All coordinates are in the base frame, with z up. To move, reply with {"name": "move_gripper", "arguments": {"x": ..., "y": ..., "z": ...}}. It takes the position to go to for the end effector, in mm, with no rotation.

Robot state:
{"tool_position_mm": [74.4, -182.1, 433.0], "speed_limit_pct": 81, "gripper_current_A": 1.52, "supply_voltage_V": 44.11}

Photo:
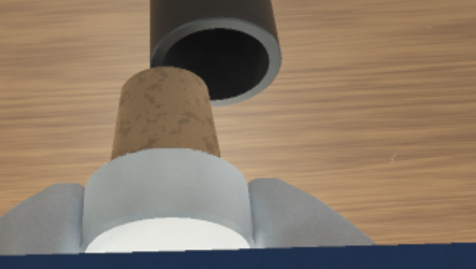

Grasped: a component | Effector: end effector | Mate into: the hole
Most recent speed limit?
81%
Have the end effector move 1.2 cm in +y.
{"name": "move_gripper", "arguments": {"x": 74.4, "y": -170.1, "z": 433.0}}
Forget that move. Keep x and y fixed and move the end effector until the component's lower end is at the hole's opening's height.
{"name": "move_gripper", "arguments": {"x": 74.4, "y": -182.1, "z": 431.0}}
